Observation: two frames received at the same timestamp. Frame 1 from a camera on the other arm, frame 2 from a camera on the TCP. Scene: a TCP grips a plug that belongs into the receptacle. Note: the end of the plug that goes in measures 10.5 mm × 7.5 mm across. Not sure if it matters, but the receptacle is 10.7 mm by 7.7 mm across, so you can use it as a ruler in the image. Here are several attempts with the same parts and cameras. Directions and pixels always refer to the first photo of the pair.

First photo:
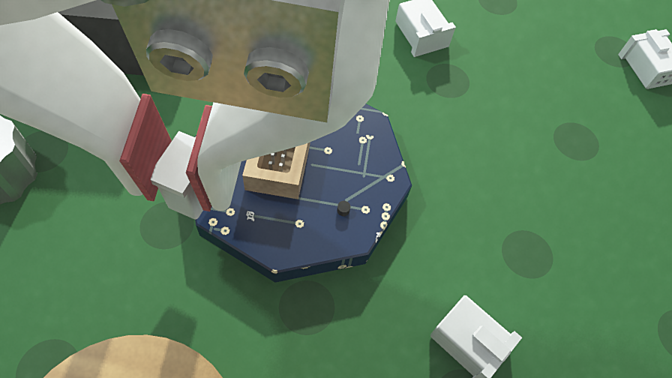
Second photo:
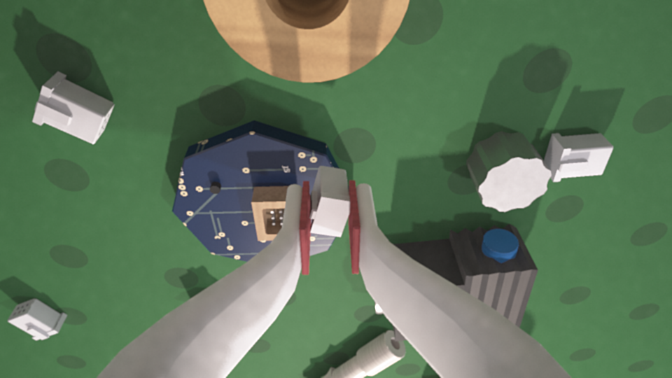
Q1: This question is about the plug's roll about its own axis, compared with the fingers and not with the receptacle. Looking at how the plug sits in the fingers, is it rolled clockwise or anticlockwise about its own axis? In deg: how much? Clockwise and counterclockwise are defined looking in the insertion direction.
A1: Clockwise, 15°
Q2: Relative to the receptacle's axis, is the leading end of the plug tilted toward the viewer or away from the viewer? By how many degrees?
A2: Away, 1°
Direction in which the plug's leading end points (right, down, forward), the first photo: [-0.04, 0.46, 0.89]

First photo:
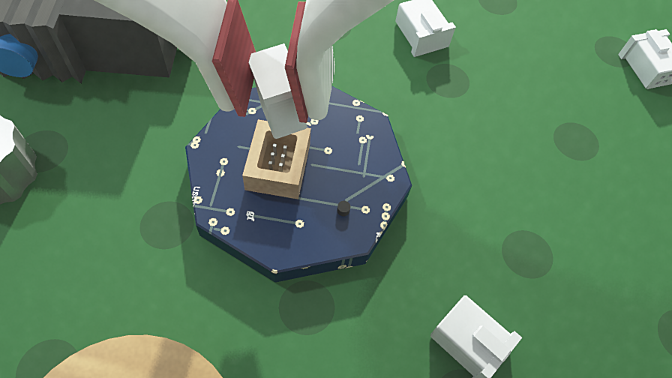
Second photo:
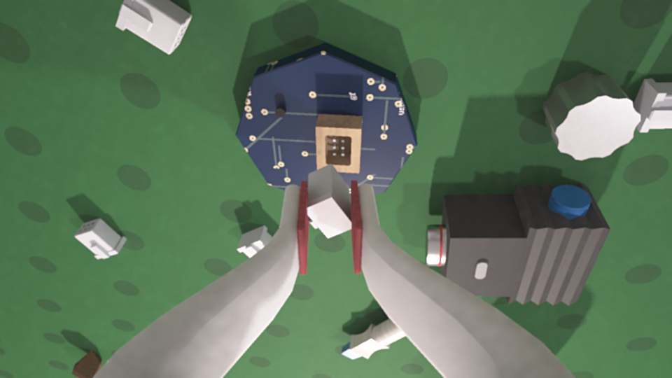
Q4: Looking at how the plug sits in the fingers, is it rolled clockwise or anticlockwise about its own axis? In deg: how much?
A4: Anticlockwise, 29°
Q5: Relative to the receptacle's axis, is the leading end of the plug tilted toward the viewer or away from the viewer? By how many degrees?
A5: Toward, 1°
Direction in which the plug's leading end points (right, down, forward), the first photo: [0.05, 0.50, 0.87]

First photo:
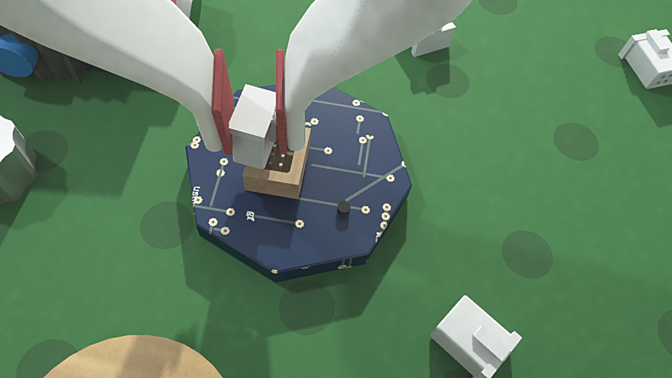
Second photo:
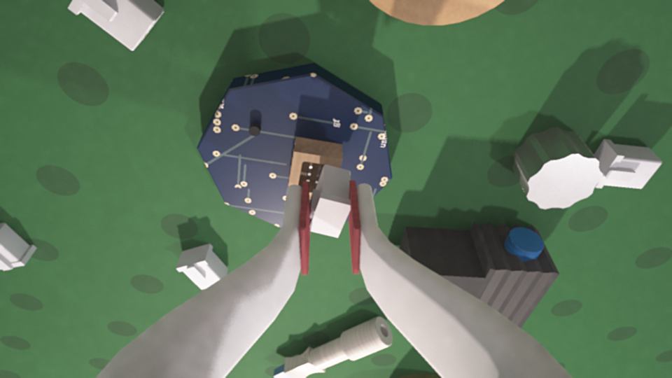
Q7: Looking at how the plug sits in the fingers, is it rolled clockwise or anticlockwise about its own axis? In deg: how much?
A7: Clockwise, 16°
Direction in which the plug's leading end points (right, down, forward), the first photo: [-0.12, 0.48, 0.87]
